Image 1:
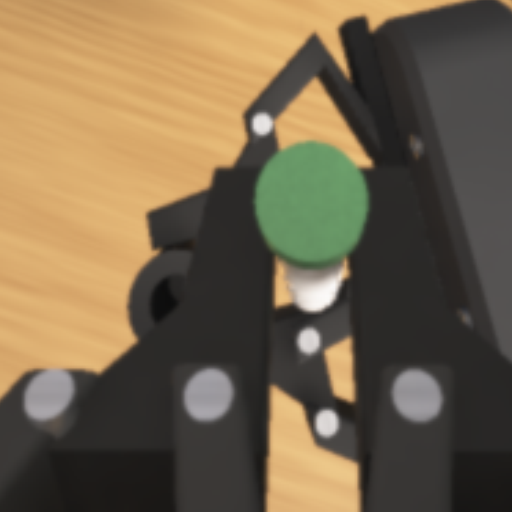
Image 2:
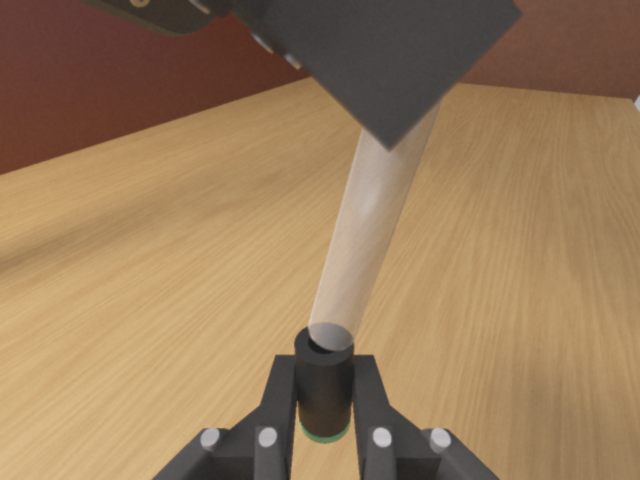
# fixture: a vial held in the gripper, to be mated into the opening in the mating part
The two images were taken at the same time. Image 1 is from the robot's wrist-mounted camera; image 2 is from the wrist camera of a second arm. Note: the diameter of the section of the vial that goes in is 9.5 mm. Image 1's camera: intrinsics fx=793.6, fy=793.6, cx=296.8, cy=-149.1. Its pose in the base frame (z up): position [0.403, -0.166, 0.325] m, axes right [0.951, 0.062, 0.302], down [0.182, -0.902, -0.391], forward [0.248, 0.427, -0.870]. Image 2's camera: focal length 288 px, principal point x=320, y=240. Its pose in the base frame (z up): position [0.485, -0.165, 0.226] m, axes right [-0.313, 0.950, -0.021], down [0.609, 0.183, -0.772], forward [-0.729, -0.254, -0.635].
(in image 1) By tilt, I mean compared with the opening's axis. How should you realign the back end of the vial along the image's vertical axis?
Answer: Tilt it down

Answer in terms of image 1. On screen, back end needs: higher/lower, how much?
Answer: Lower, 14°

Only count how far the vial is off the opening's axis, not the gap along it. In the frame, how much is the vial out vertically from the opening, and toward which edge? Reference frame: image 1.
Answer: 8 mm, toward the top edge

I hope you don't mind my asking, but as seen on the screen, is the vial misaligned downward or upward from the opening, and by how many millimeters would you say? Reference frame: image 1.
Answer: Upward, 8 mm

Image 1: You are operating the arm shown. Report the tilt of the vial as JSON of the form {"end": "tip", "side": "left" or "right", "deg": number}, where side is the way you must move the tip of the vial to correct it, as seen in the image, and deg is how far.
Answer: {"end": "tip", "side": "left", "deg": 2}

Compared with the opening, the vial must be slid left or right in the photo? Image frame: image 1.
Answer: Left

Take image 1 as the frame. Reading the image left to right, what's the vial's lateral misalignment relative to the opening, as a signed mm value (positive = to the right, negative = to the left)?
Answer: +27 mm

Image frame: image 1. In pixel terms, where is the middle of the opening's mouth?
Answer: x=175, y=303

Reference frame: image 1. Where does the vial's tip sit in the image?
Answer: x=311, y=280

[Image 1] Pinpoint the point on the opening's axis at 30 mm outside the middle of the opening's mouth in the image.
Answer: x=154, y=335

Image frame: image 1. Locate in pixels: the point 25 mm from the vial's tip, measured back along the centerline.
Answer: x=311, y=260

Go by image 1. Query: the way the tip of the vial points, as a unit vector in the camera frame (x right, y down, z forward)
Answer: [0.02, 0.56, 0.83]

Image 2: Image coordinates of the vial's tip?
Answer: x=330, y=333

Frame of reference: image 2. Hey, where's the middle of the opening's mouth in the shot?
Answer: x=324, y=341

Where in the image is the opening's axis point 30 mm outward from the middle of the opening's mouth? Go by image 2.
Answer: x=323, y=259

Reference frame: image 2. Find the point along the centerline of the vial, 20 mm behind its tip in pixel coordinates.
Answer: x=359, y=245

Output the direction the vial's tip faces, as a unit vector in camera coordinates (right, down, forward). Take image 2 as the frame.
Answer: [-0.23, 0.89, 0.40]

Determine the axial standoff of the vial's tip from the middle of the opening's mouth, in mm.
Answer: 27

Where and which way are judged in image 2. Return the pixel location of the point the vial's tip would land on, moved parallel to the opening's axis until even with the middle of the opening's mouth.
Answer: x=330, y=425

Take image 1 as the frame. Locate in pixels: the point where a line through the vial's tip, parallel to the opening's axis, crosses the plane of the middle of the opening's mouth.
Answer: x=306, y=259

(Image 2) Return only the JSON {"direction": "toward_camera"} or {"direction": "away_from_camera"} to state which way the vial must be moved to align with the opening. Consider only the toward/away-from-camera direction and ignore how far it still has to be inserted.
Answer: {"direction": "away_from_camera"}

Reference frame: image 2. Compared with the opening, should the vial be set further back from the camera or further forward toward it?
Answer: Further back
